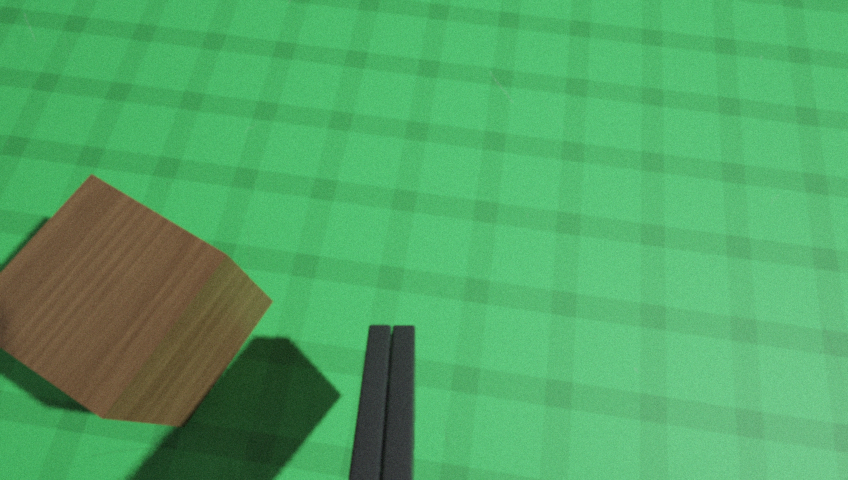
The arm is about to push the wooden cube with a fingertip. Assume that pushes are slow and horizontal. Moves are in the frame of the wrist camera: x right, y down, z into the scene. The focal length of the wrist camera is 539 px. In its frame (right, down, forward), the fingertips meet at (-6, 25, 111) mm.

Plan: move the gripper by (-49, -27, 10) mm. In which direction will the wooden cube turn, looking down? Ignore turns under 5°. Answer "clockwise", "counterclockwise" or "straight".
counterclockwise

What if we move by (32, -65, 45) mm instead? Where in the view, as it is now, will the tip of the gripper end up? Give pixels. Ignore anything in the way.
(513, 103)

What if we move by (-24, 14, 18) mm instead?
(297, 406)

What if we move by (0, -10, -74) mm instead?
(332, 469)
